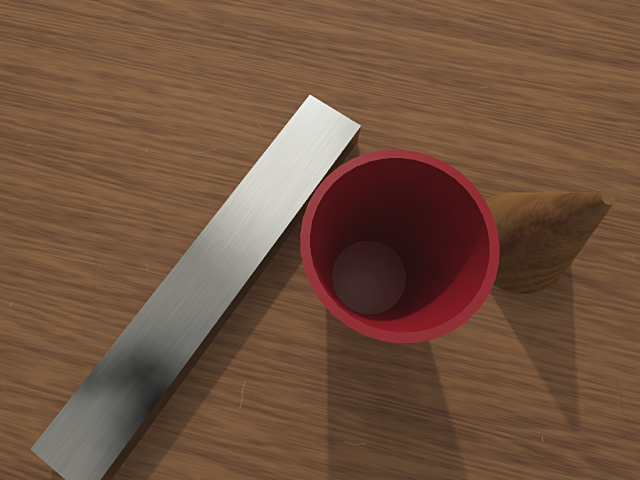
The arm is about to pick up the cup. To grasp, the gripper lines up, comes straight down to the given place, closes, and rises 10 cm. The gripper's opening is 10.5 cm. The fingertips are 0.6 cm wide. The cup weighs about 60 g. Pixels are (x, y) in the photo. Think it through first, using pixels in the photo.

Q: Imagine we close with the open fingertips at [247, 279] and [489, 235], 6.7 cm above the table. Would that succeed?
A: Way in: clear.
The fingers overlap it by 2.5 cm from their tips.
Width at the pads: 6.9 cm
Once gripped, the pads press on it head-on.
Weight: about 60 g
Center of mass: [379, 264], 0.1 cm horizontally from the middle of where it's gripped
The pads can hold that.
Answer: Yes.
